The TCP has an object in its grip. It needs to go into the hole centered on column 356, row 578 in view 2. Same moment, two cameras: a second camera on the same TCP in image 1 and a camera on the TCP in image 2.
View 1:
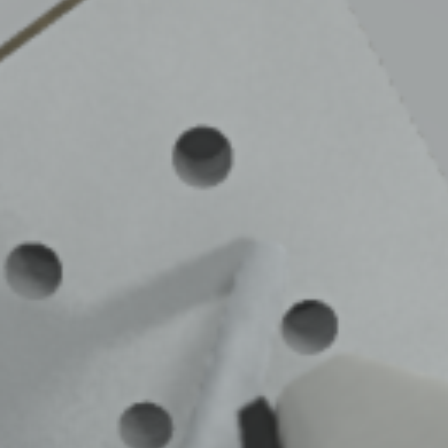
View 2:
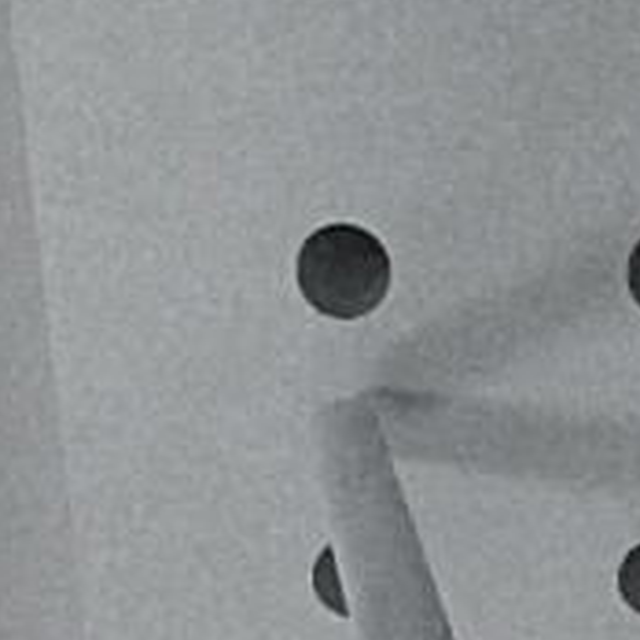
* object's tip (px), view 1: (266, 261)
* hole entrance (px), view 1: (202, 157)
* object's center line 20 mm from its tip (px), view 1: (242, 345)
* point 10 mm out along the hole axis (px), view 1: (203, 177)
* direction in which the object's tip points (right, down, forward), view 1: [0.16, -0.52, 0.84]
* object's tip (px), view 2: (343, 434)
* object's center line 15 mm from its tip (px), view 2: (370, 525)
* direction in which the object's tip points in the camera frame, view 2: [-0.17, -0.48, 0.86]
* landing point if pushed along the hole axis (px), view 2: (347, 416)
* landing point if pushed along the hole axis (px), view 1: (264, 252)
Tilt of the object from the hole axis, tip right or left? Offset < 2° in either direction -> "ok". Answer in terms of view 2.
left
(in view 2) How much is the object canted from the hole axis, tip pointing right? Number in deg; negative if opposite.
-10
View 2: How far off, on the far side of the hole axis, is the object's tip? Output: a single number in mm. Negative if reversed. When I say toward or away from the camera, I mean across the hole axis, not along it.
-10.5
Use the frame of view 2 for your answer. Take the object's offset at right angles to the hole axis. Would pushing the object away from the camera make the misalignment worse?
No
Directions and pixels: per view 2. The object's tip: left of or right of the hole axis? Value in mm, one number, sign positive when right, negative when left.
-2.6
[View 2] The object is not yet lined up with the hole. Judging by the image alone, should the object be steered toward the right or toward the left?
Toward the right
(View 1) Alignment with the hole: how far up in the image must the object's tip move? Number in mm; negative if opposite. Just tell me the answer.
9.0
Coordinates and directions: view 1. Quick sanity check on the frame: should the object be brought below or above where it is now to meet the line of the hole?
Above
